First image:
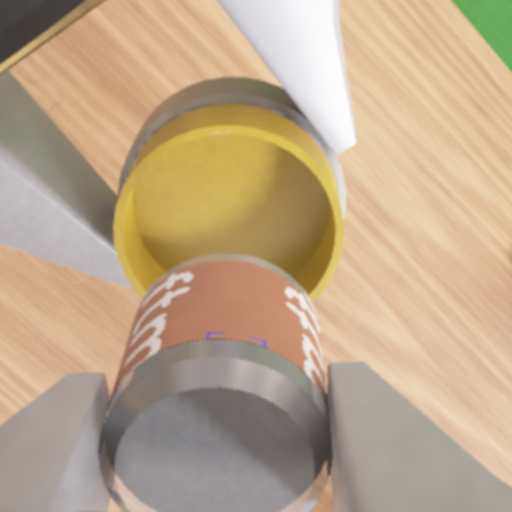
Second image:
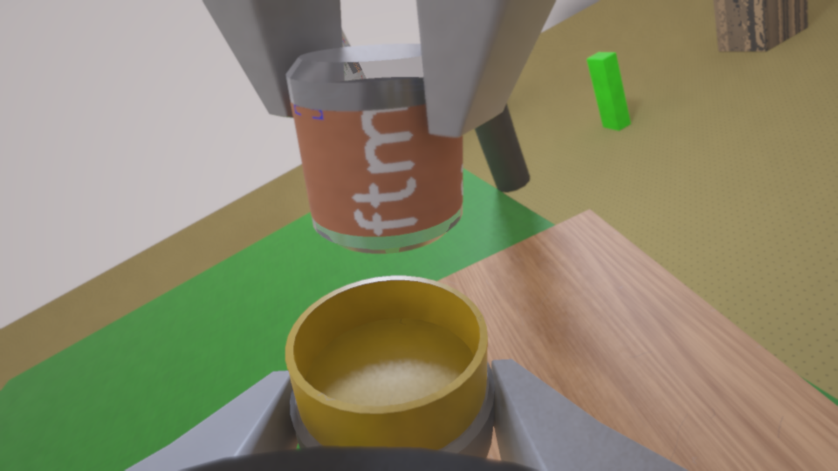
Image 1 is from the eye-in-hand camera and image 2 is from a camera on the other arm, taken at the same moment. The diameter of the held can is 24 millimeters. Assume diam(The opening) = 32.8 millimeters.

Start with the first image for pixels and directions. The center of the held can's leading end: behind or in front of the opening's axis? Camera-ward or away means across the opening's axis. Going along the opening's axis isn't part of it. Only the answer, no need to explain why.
behind
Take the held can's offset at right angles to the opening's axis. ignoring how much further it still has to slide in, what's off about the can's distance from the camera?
it's too far
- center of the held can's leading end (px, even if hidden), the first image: (227, 328)
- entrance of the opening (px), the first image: (229, 234)
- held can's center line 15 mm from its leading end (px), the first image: (221, 401)
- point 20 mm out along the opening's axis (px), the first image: (223, 302)
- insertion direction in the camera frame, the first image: [-0.04, -0.31, 0.95]
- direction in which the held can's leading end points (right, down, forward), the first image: [-0.03, -0.31, 0.95]
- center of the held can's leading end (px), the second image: (389, 222)
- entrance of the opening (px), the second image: (387, 331)
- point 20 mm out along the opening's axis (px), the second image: (376, 232)
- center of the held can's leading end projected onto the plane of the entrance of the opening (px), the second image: (398, 318)
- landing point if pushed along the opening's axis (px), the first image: (233, 257)
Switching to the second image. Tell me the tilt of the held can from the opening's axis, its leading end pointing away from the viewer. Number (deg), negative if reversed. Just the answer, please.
+0.1
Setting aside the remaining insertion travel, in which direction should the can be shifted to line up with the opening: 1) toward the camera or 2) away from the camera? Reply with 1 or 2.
1
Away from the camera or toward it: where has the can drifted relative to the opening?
Away from it
